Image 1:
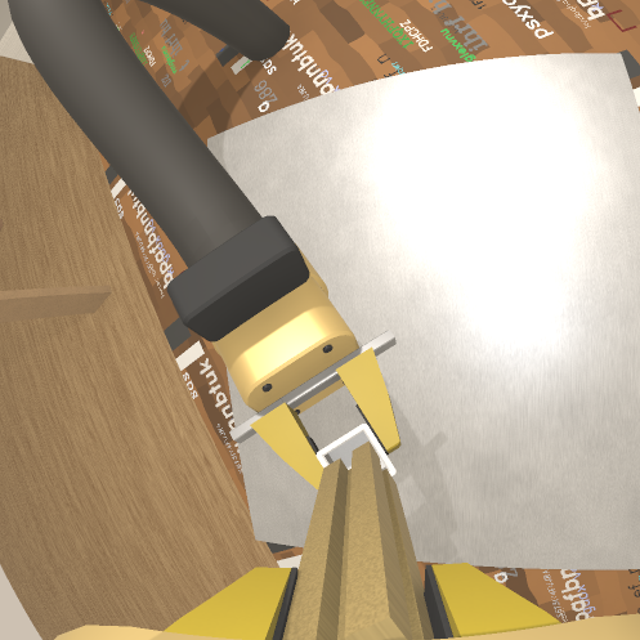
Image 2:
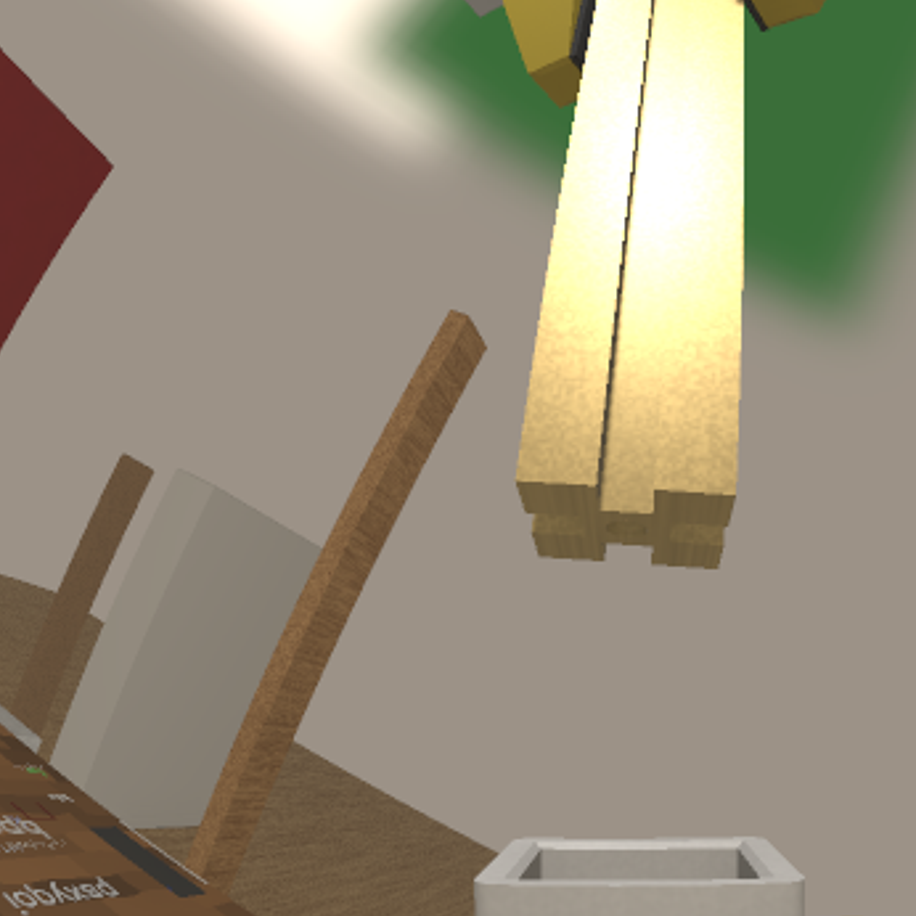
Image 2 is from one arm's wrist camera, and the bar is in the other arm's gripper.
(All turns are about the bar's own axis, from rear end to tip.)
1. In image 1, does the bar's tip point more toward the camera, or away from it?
away
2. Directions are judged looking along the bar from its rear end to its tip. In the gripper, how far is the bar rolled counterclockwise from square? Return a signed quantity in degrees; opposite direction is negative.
30.4
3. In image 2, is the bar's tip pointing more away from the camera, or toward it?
toward
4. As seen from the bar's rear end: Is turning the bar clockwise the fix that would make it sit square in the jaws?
yes
